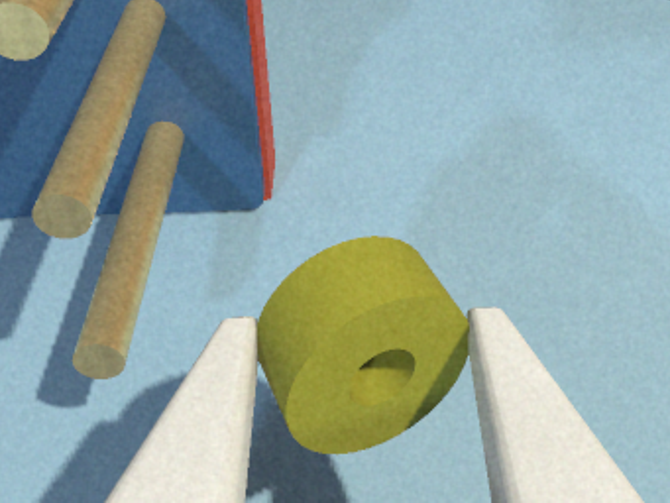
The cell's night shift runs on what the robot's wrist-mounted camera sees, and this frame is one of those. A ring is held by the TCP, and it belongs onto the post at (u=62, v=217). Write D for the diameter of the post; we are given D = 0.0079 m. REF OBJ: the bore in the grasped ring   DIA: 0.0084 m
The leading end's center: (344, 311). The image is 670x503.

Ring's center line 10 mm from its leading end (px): (379, 372)
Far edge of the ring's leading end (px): (327, 381)
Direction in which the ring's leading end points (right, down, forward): [-0.44, -0.44, 0.78]
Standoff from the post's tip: 16.2 mm
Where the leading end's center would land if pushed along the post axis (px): (343, 221)
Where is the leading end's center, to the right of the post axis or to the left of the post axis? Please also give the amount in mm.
Right, 37.7 mm
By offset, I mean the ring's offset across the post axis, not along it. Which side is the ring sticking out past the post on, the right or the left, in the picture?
right
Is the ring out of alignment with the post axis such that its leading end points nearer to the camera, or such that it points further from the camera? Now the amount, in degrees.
Further, 6.5°
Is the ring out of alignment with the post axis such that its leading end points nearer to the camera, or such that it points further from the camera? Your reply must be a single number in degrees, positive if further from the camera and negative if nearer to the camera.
6.5
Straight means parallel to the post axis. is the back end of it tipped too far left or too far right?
right
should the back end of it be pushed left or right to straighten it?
left
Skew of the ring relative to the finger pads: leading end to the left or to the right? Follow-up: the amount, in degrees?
Left, 23.4°
